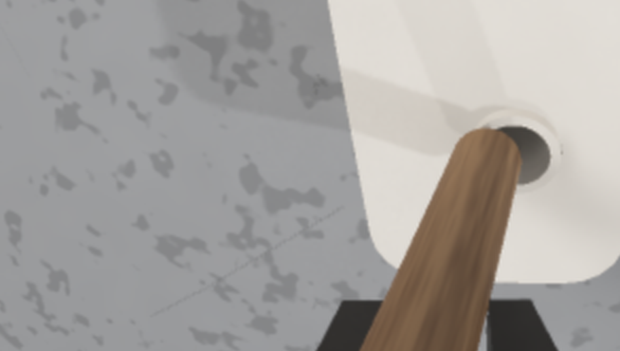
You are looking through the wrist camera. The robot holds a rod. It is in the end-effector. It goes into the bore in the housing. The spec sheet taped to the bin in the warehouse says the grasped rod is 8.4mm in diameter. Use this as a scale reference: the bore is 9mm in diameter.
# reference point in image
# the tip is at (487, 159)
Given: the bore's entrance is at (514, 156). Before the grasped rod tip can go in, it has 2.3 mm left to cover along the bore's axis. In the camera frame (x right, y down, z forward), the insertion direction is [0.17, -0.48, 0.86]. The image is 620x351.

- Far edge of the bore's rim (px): (509, 185)
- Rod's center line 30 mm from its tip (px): (443, 287)
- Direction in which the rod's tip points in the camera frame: [0.21, -0.28, 0.94]
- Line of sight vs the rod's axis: 23°

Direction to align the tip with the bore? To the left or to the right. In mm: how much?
Right, 3.3 mm

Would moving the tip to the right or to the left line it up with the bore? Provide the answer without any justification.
Right
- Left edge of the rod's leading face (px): (456, 154)

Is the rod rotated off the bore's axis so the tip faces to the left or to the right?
Right

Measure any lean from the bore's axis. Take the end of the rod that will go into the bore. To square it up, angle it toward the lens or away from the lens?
Toward the lens

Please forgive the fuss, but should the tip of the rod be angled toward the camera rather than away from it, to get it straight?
Yes
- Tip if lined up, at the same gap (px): (513, 166)

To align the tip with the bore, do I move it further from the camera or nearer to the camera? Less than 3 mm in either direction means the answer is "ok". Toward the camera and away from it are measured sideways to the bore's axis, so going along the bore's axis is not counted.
ok

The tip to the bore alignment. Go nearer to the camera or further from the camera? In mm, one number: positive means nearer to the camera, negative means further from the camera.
-0.5
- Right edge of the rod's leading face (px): (517, 164)
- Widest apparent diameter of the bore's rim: 72 px
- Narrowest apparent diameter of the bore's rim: 60 px
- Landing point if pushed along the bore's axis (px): (488, 148)
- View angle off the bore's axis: 34°
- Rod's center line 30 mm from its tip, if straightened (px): (452, 343)
